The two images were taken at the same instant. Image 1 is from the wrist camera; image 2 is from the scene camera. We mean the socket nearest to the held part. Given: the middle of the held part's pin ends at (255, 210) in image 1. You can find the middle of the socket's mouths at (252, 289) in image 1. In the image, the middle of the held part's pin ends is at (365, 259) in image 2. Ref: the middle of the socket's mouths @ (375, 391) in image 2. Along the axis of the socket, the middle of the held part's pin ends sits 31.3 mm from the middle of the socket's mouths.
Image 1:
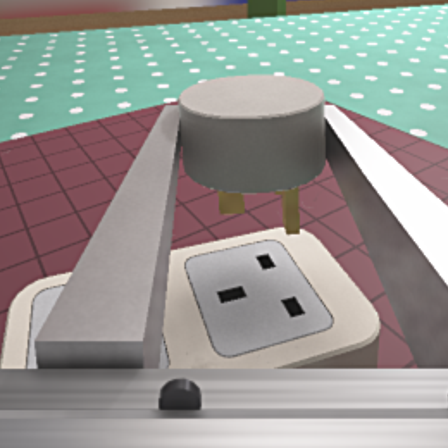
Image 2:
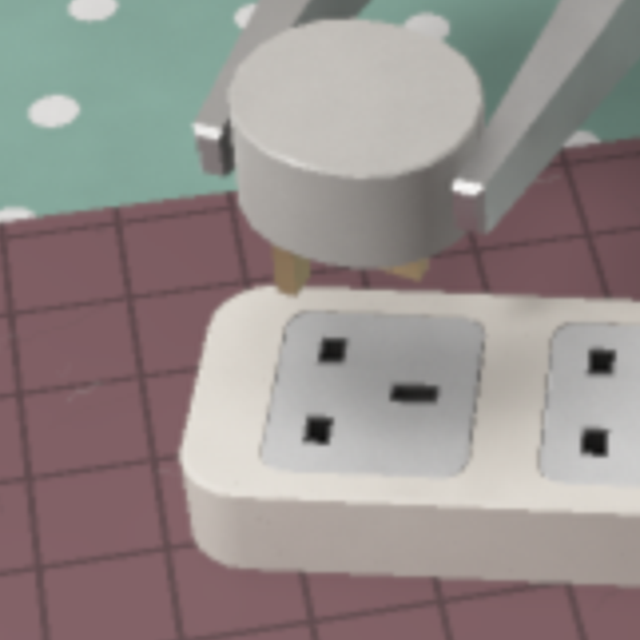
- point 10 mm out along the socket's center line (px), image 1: (252, 263)
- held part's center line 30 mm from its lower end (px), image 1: (251, 121)
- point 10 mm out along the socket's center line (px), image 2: (372, 353)
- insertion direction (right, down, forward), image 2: [-0.01, 0.67, 0.74]
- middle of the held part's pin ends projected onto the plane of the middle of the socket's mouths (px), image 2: (375, 383)
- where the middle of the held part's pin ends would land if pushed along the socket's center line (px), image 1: (255, 293)
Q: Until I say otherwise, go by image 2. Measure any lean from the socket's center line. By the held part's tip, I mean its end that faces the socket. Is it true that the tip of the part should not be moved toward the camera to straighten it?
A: No
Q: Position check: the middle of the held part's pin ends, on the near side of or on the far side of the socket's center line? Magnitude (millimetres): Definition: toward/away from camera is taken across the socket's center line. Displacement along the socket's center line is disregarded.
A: far side, 2.2 mm
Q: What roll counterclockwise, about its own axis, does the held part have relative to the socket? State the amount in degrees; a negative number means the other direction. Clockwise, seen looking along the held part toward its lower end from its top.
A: -16
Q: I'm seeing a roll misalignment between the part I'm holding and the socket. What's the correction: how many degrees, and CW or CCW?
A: 16° CCW
